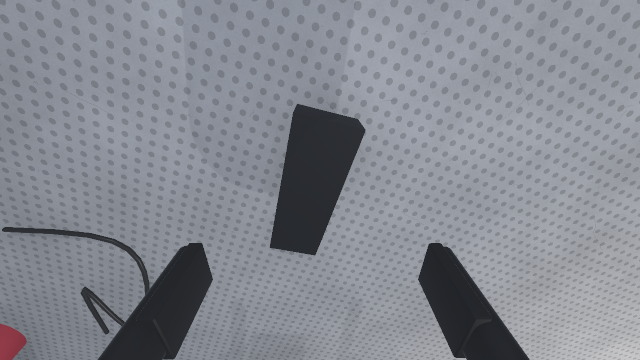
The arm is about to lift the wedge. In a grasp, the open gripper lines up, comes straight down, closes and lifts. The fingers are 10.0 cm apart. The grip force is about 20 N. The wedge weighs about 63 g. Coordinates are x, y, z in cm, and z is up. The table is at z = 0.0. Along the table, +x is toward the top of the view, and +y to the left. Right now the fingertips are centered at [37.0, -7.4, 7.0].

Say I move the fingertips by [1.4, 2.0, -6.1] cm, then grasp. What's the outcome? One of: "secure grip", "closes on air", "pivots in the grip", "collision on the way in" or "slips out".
secure grip
